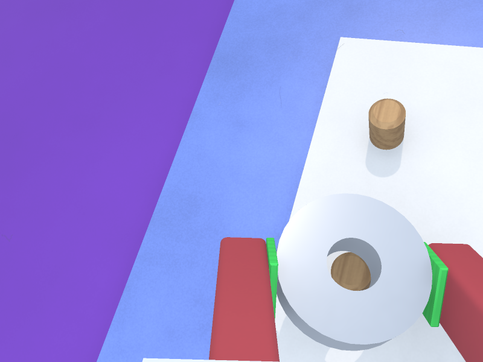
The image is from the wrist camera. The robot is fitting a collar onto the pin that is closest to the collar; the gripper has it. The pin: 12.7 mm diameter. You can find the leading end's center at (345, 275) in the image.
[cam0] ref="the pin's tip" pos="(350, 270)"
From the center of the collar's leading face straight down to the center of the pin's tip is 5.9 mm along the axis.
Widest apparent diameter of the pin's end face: 30 px
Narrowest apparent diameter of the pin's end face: 29 px
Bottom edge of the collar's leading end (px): (352, 350)
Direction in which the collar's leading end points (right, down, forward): [-0.02, 0.45, 0.89]
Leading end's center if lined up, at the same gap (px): (349, 265)
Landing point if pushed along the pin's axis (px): (346, 279)
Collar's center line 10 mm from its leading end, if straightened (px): (343, 266)

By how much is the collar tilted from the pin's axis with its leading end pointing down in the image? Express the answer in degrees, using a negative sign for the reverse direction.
2

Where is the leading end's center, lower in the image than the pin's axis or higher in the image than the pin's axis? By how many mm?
3.0 mm lower

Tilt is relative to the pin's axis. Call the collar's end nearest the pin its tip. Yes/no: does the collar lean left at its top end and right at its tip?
no

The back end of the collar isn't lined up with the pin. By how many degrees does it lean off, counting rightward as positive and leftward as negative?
+15°
